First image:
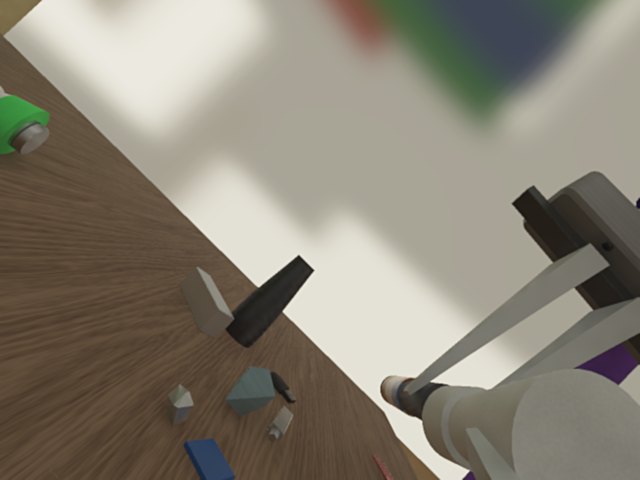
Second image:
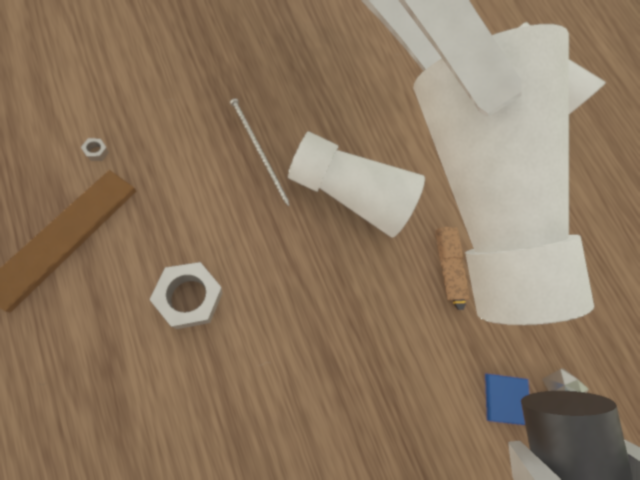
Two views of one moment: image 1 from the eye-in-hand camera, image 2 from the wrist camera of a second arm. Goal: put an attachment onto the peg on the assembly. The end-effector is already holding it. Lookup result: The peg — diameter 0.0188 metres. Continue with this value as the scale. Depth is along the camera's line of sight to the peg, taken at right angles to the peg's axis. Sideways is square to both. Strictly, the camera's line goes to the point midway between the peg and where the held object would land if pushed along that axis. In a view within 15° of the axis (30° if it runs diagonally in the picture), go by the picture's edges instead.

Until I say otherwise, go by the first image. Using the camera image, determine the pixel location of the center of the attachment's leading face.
[455, 422]

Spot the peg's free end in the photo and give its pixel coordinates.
[443, 407]

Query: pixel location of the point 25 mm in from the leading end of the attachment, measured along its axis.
[493, 432]

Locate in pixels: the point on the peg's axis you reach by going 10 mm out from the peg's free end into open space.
[450, 409]

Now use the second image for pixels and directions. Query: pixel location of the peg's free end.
[565, 401]

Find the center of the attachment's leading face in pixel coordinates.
[531, 310]

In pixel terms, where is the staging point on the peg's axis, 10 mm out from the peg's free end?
[556, 357]

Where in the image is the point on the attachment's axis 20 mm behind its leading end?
[516, 231]

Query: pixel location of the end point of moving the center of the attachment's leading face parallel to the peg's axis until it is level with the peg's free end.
[549, 398]

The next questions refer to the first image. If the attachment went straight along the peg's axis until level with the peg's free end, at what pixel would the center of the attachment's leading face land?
[439, 415]

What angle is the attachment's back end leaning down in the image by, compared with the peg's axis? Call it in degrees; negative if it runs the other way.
-4

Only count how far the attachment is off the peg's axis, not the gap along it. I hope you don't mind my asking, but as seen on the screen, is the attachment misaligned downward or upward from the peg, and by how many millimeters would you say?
Downward, 3.8 mm

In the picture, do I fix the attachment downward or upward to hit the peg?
Fix it upward in the picture.

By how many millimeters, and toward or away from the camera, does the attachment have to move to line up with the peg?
0.8 mm away from the camera.

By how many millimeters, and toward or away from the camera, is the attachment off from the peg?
0.8 mm toward the camera.

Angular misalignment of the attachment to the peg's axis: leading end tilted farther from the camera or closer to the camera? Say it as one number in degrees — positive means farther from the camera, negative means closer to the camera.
-8

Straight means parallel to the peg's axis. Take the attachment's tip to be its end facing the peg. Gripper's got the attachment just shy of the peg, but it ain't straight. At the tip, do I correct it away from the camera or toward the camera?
Away
